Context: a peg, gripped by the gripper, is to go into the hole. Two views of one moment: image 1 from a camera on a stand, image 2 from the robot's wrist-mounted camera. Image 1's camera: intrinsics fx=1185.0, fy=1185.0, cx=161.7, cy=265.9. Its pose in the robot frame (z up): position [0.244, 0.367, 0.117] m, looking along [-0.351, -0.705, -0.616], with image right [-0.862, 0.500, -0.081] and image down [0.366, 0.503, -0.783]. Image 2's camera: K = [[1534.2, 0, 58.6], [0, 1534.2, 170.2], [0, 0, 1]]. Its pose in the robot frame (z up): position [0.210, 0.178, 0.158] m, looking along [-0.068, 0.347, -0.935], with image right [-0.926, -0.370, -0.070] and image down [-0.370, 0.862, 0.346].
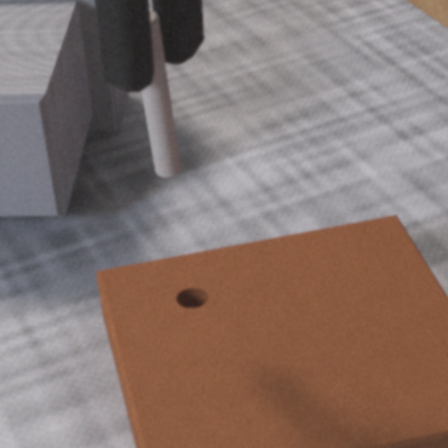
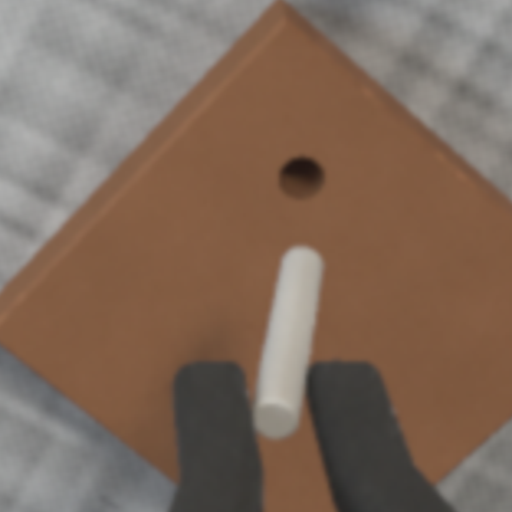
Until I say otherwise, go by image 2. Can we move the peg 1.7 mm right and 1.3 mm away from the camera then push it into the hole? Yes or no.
No. Swing the peg's tail end 9.6 degrees right, pivoting on its tip. Then make that move, and guide it straight in.
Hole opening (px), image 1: (192, 298)
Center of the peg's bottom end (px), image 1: (168, 170)
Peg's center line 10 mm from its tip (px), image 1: (160, 121)
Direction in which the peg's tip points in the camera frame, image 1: [0.12, 0.67, 0.73]
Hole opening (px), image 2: (301, 178)
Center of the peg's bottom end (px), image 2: (302, 263)
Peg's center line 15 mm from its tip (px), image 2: (289, 338)
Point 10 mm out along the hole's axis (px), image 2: (308, 210)
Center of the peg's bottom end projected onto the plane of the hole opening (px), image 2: (284, 170)
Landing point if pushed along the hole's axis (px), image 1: (180, 302)
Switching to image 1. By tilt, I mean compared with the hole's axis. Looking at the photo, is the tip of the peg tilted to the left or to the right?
To the right.
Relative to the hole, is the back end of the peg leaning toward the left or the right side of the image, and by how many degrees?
Toward the left side, 2.9 degrees
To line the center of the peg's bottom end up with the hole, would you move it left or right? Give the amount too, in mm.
2.0 mm right
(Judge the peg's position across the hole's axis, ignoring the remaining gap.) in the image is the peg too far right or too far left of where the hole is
too far left
